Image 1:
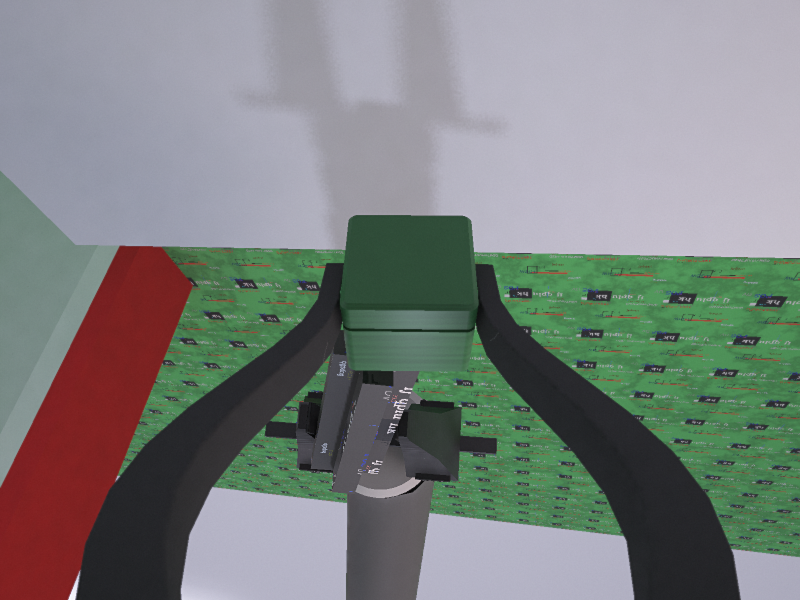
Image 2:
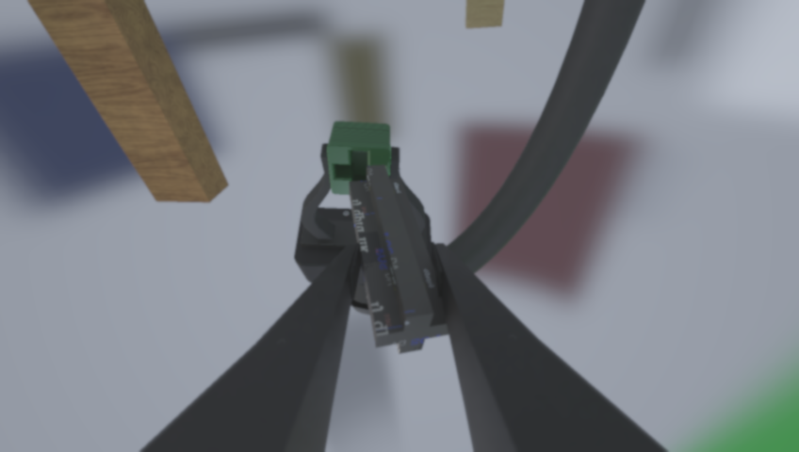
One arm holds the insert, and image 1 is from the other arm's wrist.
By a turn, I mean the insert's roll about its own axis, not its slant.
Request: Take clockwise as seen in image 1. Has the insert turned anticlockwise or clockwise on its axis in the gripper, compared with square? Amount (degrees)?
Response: anticlockwise, 5.3 degrees
